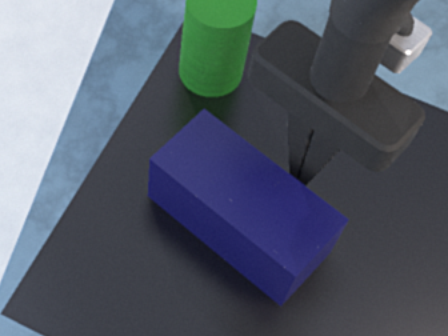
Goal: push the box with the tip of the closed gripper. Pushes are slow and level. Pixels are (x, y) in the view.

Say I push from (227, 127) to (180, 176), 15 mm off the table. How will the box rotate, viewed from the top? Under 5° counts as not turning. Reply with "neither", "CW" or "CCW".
CCW
